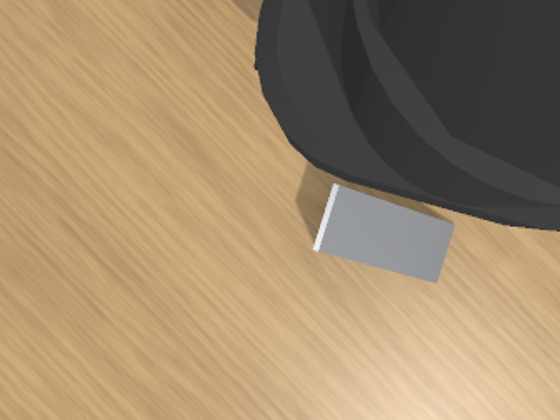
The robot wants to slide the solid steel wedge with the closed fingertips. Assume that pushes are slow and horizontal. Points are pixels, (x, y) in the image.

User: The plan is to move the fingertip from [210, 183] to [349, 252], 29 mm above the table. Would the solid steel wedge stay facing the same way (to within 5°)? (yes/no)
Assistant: no
